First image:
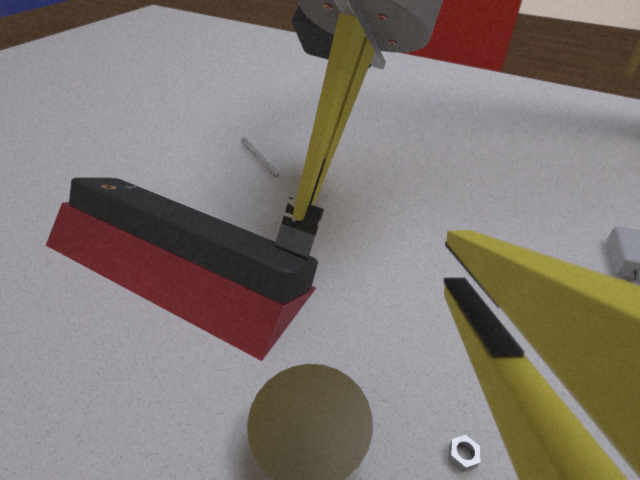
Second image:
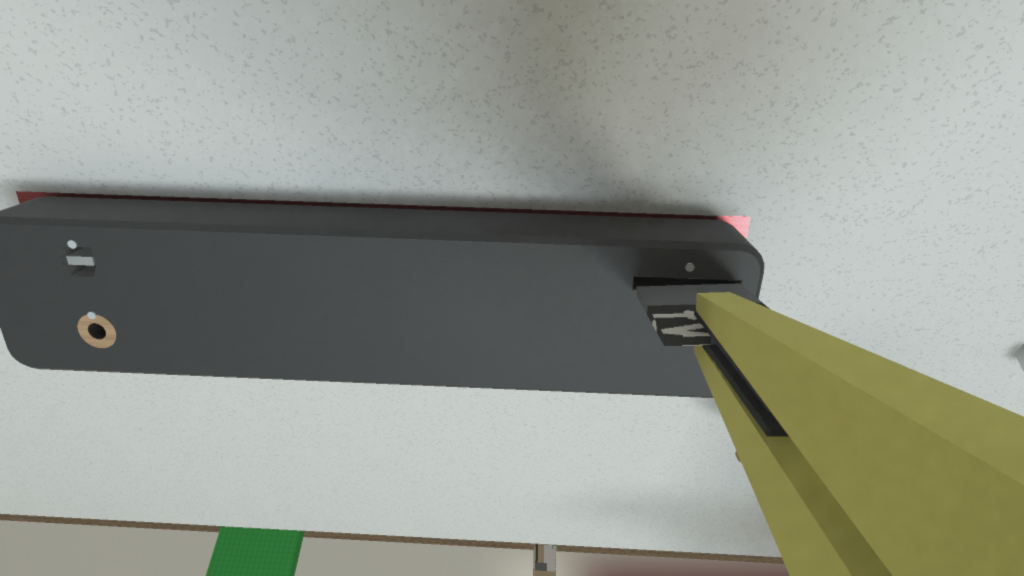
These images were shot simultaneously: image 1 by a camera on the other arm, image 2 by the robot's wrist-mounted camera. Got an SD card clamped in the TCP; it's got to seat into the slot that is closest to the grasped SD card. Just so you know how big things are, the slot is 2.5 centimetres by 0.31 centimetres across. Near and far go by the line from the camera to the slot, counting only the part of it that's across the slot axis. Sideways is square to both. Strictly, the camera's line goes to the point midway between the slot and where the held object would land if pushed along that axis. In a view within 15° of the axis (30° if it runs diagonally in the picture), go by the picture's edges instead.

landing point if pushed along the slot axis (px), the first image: (290, 252)
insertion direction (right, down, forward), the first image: [-0.26, 0.93, 0.25]
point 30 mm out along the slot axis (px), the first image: (302, 208)
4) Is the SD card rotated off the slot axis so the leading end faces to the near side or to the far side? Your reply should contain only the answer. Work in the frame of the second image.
far side
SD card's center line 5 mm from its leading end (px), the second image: (693, 295)
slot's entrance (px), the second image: (686, 285)
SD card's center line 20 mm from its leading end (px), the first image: (300, 221)
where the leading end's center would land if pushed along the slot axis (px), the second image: (686, 286)
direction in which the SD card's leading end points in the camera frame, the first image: [-0.31, 0.94, 0.15]
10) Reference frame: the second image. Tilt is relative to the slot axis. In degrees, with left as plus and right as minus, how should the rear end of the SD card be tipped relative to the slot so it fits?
+4°
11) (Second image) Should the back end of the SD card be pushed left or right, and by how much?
Left, 4°
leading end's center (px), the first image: (291, 250)
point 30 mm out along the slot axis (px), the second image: (722, 346)
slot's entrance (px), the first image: (291, 252)
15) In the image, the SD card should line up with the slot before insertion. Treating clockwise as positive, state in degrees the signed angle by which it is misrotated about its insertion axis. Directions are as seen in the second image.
-4°
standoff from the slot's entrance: 2 mm
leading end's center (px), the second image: (687, 289)
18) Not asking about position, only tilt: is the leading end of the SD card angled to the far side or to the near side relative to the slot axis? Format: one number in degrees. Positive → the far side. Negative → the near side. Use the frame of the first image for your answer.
-6
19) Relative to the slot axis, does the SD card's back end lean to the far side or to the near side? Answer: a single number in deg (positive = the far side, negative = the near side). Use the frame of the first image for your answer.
+6
